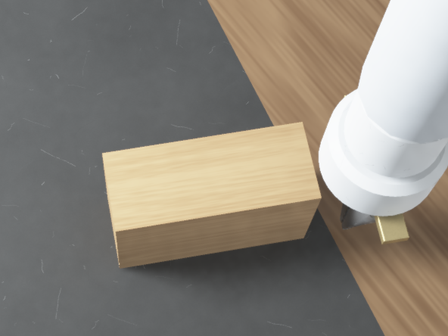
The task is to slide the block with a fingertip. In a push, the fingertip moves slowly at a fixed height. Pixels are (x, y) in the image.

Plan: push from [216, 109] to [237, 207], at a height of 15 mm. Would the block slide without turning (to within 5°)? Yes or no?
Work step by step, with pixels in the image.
In the image, it goes mostly down.
The center of mass is at [207, 197]. Projected to the push's height, it's at [206, 209].
The push's line passes right of the center of mass.
Pushing down, right of the center of mass, turns it clockwise.
Answer: No
